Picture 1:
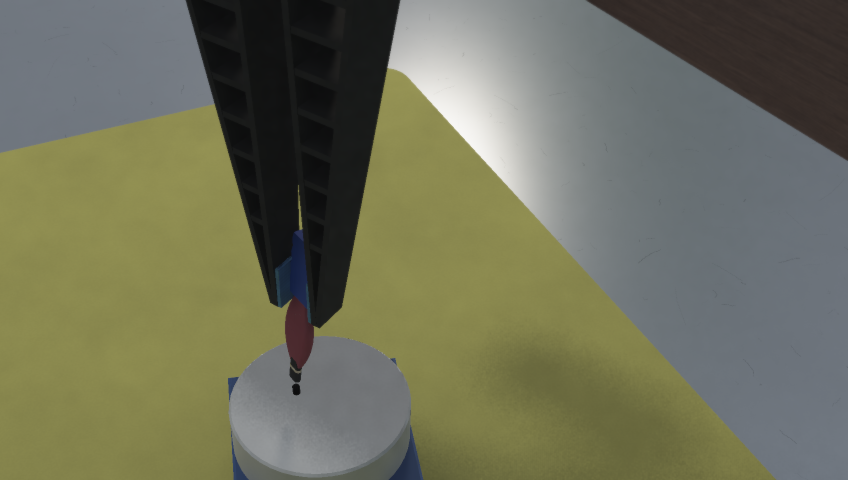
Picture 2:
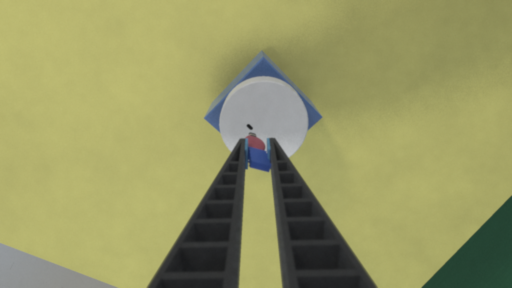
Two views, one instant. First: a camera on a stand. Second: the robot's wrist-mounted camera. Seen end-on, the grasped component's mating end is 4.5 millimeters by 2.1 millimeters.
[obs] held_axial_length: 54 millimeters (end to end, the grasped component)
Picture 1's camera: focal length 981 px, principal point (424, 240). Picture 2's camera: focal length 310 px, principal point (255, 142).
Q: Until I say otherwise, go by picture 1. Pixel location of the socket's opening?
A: (296, 389)
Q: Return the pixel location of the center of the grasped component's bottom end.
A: (294, 377)
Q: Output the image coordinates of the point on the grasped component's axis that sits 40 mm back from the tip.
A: (304, 278)
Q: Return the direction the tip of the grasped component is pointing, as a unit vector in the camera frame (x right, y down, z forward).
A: [-0.14, 0.77, 0.62]
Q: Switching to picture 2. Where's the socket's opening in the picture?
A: (249, 127)
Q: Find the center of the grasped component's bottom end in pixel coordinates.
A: (252, 134)
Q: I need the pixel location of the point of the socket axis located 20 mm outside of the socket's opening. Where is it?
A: (249, 138)
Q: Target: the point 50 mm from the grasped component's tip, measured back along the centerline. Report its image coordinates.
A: (259, 163)
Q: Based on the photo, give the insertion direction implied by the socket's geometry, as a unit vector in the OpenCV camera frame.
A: [0.00, -0.37, 0.93]
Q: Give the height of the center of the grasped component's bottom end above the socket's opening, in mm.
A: 8.2 mm
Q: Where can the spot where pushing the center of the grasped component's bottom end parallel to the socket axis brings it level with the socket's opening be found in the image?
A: (252, 129)
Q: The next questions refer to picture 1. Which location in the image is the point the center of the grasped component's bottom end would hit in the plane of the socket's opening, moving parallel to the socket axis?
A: (296, 395)
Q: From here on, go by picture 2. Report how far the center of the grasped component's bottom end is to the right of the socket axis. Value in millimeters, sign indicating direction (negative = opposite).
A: +1.6
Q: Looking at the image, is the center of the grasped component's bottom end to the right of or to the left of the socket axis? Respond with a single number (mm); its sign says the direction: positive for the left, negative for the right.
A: -1.6
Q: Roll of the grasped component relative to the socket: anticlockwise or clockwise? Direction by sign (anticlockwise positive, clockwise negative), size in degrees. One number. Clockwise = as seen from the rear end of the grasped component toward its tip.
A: +27.5
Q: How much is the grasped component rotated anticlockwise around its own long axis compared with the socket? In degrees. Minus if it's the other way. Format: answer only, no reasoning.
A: +27.5
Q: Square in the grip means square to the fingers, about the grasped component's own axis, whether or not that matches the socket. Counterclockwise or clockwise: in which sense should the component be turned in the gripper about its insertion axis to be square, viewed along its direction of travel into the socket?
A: Counterclockwise
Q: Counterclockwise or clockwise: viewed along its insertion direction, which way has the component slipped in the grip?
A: It has slipped clockwise in the grip.
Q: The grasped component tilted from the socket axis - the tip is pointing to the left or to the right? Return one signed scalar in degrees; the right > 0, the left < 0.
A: -4.1
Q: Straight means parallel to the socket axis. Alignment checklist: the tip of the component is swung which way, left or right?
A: left
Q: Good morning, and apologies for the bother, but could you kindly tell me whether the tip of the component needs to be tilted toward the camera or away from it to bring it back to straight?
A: Toward
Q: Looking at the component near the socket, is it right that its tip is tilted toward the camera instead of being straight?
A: No
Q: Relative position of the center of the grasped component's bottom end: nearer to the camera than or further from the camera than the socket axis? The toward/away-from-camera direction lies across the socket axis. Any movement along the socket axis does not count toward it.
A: further
